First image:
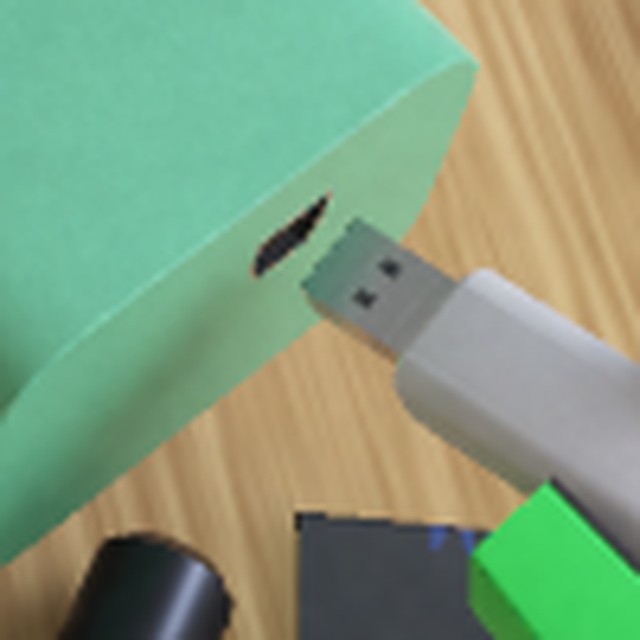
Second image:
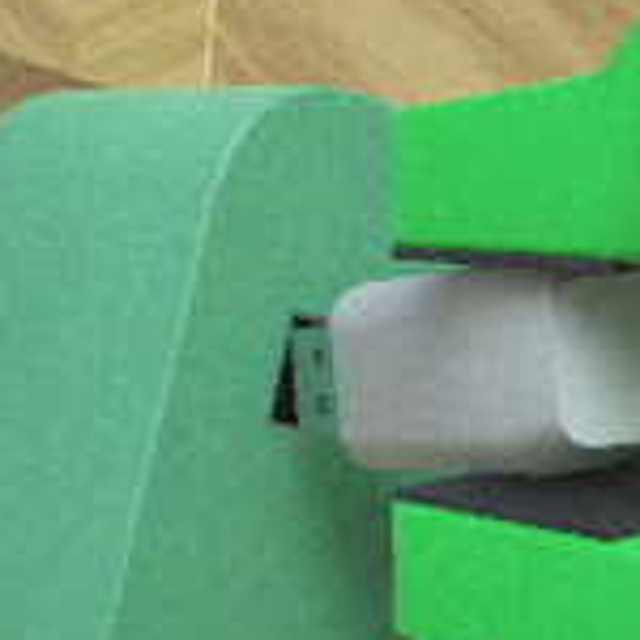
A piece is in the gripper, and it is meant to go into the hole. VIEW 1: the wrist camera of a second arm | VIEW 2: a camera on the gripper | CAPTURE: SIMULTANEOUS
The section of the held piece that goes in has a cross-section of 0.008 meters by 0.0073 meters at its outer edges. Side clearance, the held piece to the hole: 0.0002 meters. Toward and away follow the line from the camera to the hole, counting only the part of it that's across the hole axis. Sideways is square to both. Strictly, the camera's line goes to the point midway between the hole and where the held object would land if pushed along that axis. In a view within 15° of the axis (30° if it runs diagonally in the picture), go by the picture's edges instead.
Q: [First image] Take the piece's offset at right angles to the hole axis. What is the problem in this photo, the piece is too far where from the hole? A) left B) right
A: B
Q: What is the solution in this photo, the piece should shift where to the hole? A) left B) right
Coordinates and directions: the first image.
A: A
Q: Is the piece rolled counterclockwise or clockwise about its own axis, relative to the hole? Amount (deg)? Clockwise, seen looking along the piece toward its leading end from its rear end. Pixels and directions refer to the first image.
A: 17 degrees counterclockwise
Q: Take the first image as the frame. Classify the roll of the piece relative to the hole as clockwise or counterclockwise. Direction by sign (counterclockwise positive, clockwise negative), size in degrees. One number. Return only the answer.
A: 17
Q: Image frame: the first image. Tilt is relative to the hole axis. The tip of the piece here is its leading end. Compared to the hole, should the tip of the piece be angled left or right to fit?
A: Right.
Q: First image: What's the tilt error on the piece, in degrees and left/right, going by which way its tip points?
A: 11° left
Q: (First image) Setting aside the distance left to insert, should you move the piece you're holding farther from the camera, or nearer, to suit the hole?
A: Farther
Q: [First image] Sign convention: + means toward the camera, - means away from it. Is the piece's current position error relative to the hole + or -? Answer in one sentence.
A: The error is +.
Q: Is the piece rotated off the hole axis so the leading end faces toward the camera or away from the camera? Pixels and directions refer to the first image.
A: Away
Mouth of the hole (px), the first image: [288, 238]
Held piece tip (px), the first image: [337, 270]
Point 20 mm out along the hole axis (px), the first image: [451, 405]
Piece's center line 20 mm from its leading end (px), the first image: [520, 390]
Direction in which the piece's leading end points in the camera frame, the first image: [-0.66, -0.38, 0.65]
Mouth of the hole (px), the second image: [319, 376]
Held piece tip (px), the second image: [338, 377]
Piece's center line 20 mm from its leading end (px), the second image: [445, 369]
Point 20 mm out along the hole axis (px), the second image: [490, 400]
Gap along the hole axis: 6 mm
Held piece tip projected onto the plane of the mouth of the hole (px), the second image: [293, 370]
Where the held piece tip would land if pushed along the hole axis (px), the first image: [292, 224]
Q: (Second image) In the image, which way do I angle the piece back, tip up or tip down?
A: Tip up
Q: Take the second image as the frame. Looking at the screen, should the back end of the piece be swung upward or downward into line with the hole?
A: downward
